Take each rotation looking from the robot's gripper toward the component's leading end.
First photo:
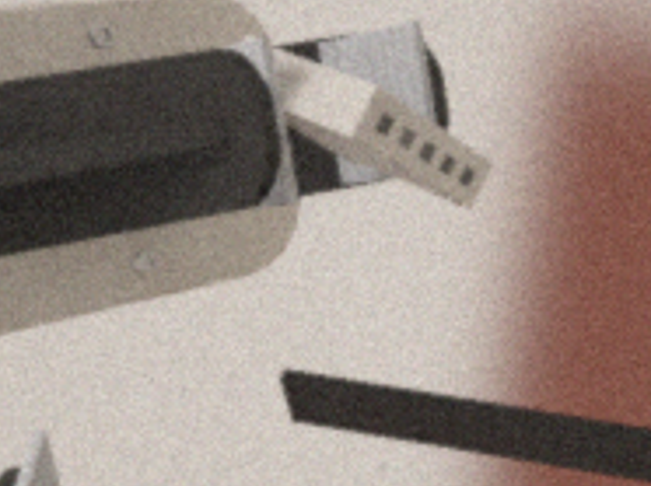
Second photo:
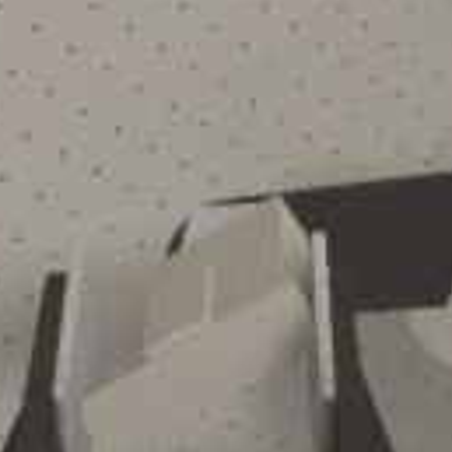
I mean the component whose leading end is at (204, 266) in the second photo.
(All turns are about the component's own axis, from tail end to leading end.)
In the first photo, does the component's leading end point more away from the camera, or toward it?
toward

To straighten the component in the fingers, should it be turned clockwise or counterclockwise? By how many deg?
clockwise, 32°

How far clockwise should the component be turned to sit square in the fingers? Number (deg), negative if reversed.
32
